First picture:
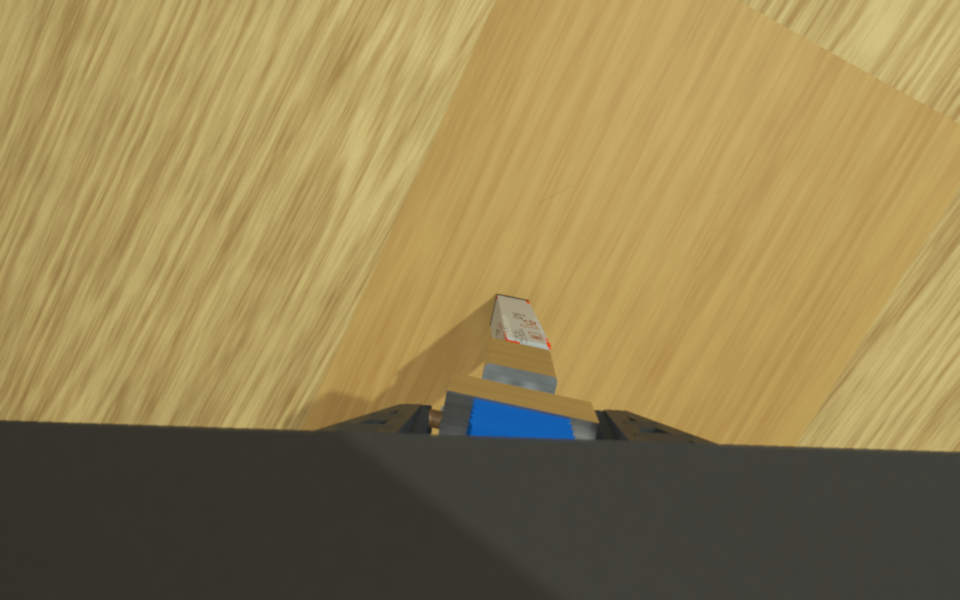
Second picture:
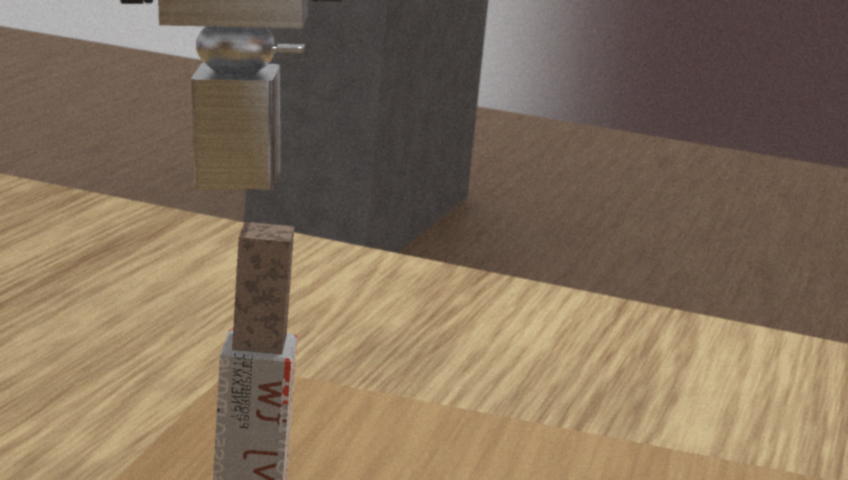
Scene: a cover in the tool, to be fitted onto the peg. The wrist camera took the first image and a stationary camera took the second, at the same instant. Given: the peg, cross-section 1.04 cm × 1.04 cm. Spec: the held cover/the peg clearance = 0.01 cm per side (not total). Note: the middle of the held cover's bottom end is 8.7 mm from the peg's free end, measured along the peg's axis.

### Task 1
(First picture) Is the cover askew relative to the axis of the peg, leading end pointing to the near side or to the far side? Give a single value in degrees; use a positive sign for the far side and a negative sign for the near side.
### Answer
2
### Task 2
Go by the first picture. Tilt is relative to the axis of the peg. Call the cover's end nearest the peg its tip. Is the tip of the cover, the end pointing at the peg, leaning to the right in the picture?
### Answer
Yes
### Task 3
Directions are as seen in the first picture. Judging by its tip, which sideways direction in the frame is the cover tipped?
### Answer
Right
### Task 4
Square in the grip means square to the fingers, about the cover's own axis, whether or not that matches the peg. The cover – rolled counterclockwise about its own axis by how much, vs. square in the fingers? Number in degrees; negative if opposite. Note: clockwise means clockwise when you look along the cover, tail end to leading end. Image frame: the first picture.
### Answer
-11
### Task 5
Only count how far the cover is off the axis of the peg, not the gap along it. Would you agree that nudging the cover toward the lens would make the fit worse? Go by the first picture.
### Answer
Yes
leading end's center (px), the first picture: (514, 373)
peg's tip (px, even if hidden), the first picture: (532, 390)
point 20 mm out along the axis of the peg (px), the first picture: (540, 418)
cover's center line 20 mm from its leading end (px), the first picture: (514, 400)
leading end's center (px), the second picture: (238, 179)
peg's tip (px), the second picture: (266, 231)
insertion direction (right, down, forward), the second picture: [-0.09, 0.95, 0.31]
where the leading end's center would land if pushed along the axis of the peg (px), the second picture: (236, 219)
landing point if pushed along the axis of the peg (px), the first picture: (512, 363)
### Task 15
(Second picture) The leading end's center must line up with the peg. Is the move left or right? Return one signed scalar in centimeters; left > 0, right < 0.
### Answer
-0.65
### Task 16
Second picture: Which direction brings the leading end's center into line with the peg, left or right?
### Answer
right
